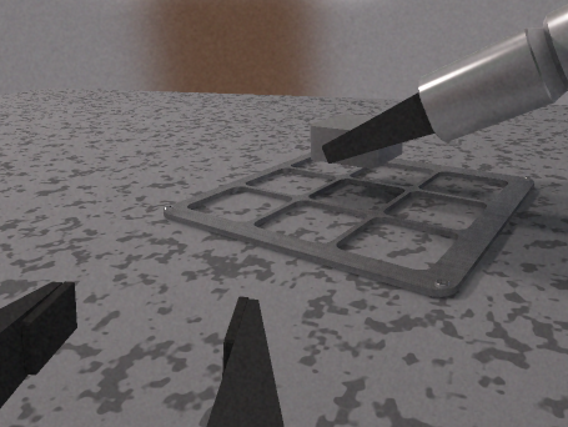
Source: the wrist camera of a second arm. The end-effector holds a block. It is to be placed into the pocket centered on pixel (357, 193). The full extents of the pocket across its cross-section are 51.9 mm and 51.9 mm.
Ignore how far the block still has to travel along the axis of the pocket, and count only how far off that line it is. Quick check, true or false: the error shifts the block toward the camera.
False

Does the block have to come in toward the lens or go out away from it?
in

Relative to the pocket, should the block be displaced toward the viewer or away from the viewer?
Toward the viewer
